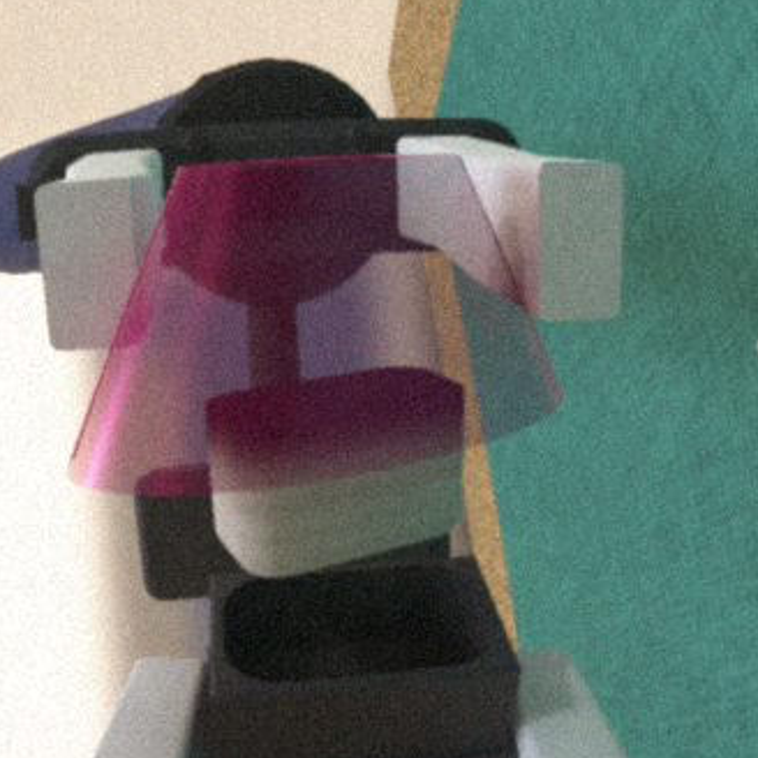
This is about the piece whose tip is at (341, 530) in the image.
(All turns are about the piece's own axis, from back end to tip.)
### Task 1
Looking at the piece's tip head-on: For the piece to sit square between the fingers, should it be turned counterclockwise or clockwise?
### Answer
counterclockwise

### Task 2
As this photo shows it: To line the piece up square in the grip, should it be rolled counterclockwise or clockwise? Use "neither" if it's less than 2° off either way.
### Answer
clockwise

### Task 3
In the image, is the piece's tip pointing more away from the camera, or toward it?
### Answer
away

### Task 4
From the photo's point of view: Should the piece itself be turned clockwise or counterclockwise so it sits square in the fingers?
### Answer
clockwise
